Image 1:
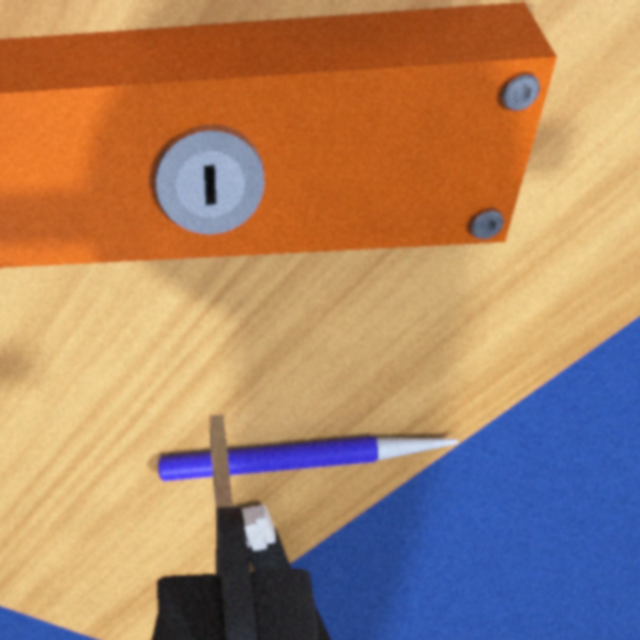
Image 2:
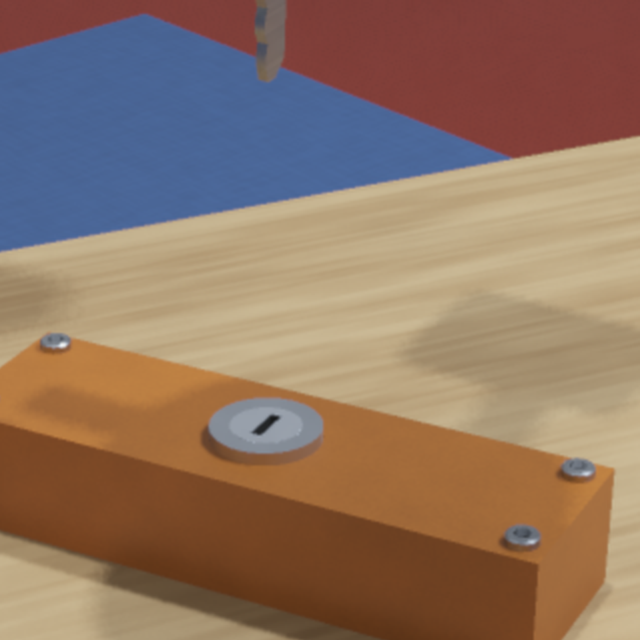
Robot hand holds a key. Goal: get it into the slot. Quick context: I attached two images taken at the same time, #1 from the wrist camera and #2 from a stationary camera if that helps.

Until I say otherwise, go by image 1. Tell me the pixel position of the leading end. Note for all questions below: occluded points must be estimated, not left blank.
[215, 420]
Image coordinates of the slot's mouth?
[210, 185]
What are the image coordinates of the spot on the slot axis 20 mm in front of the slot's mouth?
[210, 239]
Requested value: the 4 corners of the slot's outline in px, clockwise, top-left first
[203, 165], [215, 164], [216, 204], [205, 205]
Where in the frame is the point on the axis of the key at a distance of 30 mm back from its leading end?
[229, 580]
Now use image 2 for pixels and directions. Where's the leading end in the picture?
[266, 78]
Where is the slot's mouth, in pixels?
[266, 425]
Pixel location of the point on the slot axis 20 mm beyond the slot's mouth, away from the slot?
[264, 333]
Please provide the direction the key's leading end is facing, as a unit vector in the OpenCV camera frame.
[-0.03, 0.80, 0.60]
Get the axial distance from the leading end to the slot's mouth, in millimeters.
71 mm
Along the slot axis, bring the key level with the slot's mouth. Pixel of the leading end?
[270, 424]
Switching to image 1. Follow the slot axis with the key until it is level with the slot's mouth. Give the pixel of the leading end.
[213, 182]
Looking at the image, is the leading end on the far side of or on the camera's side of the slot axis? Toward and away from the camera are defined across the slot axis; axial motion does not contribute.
Camera's side
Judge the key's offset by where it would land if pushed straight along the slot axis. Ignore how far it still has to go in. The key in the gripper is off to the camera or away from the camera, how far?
To the camera, 1 mm.
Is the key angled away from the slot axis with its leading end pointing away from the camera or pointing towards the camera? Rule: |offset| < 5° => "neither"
neither
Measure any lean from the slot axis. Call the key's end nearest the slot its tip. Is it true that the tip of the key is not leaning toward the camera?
No
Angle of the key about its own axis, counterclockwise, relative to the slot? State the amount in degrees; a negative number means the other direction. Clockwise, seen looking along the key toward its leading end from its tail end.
-2
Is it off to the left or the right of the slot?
right
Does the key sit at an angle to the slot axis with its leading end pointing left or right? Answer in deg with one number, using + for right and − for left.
-3
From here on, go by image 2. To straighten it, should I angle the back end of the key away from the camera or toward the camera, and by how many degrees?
Away from the camera, 3 degrees
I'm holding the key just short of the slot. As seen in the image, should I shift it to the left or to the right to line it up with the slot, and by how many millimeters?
To the left, 1 mm
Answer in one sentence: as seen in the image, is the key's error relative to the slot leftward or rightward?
Its error is rightward.
